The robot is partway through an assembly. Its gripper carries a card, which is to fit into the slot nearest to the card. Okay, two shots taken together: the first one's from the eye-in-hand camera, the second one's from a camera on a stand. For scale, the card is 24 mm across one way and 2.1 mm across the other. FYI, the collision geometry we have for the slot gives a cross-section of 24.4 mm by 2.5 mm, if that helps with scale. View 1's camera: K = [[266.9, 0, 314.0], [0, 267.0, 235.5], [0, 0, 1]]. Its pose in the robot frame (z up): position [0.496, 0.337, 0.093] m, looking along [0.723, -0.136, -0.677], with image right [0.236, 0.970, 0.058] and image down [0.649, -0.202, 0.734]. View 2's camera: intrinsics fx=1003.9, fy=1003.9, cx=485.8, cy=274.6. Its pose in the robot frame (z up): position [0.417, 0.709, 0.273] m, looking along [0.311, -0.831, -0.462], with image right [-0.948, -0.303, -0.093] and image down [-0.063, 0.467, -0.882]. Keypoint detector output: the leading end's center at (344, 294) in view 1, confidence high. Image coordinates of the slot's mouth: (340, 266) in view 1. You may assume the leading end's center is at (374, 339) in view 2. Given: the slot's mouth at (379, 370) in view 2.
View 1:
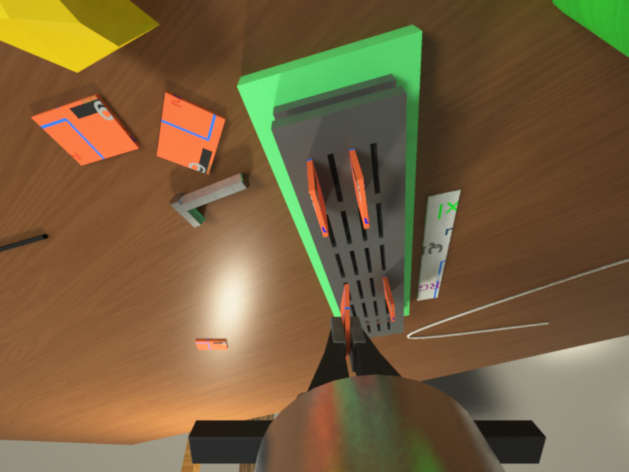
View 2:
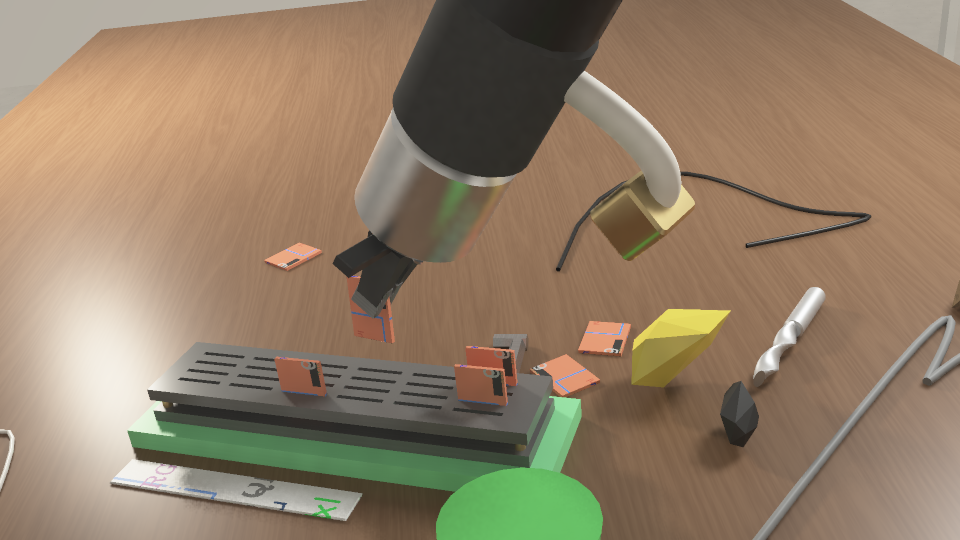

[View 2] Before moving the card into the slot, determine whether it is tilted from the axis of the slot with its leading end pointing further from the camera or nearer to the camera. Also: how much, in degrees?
Nearer, 7 degrees

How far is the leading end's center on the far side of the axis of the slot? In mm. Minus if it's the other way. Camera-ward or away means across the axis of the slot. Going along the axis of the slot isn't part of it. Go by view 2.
0

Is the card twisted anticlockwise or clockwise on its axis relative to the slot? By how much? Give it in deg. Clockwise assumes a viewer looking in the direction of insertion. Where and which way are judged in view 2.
Clockwise, 14 degrees

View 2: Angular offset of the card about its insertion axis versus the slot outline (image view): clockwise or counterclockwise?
clockwise

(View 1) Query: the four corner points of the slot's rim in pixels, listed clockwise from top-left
(334, 254), (338, 253), (345, 277), (341, 278)

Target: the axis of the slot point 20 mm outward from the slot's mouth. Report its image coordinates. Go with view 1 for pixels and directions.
(345, 297)

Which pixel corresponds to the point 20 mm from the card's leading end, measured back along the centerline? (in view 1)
(344, 332)

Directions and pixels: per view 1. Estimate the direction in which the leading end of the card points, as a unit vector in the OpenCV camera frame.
[0.06, -0.77, 0.63]

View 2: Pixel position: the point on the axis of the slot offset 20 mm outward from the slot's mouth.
(373, 337)

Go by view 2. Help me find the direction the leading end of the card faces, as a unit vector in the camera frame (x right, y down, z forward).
[0.08, 0.94, 0.34]

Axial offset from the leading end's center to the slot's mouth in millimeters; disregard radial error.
19 mm

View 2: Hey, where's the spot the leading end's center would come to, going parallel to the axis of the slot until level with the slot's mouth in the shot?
(379, 370)

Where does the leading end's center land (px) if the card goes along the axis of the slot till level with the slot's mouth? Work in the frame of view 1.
(340, 266)

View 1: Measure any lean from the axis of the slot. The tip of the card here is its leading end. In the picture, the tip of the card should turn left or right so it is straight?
left

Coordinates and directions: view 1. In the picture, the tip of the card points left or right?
right
